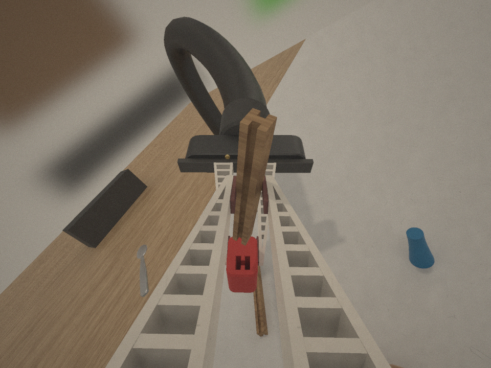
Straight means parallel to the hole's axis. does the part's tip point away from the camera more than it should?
yes

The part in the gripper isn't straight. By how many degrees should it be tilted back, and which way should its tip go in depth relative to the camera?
7°, tip toward the camera

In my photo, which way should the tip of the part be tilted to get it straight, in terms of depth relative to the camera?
Toward the camera

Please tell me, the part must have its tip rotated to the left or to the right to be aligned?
To the right.

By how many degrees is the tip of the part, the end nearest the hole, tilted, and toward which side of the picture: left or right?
4° to the left

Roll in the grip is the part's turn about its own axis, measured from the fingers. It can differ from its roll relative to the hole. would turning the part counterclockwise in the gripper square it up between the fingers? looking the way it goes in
yes

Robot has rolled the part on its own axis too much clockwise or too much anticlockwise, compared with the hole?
clockwise

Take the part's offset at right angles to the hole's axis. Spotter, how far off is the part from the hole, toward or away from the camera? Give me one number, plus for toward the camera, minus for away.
-5.9 mm

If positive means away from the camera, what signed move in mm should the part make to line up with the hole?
-5.9 mm

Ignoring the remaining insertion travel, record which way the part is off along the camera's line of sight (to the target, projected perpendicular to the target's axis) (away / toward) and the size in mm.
Away, 5.9 mm
